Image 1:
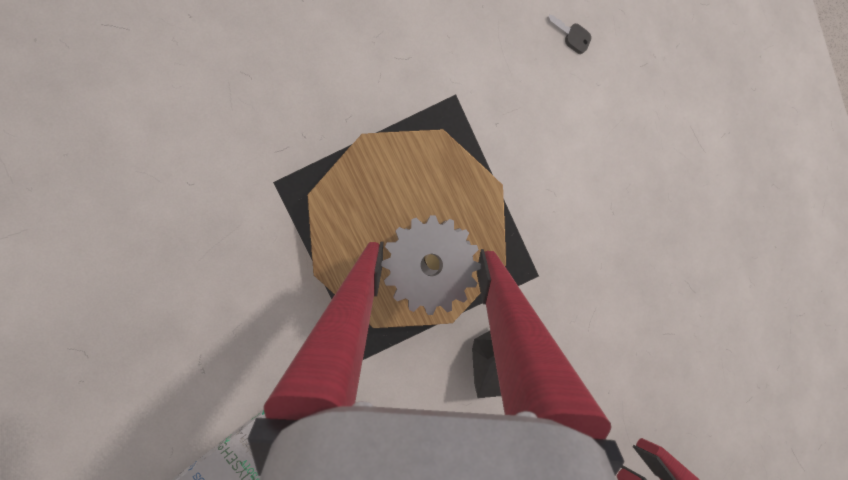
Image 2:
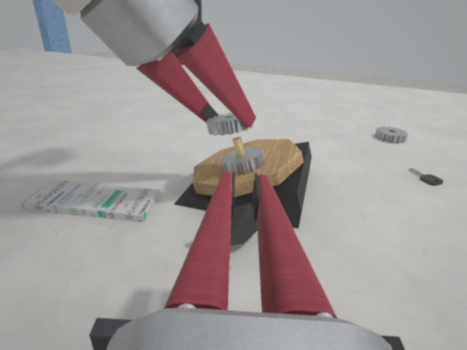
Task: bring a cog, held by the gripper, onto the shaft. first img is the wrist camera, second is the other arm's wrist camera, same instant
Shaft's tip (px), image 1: (435,261)
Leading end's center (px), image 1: (429,264)
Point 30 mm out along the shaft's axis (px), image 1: (439,268)
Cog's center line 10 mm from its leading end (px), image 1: (431,264)
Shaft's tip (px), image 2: (236,138)
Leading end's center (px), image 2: (231,129)
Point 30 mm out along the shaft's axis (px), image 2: (227,107)
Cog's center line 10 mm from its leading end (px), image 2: (229,118)
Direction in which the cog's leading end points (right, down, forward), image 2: [0.17, 0.92, 0.35]
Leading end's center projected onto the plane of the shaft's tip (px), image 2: (233,138)
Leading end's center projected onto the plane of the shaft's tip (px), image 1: (428,262)
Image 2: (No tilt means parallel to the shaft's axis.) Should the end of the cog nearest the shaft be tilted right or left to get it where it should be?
right
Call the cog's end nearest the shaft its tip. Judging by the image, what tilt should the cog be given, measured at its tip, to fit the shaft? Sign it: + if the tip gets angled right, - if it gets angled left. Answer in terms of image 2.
6°
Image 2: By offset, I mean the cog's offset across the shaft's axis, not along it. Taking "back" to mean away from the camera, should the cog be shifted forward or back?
forward
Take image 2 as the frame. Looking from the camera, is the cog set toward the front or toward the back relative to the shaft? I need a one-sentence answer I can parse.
It is set toward the back.
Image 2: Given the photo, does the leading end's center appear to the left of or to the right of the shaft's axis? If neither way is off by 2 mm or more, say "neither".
Left
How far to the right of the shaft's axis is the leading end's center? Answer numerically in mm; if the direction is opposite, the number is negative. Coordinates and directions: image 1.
-3.3
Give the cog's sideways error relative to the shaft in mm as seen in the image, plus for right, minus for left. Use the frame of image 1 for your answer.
-3.3 mm
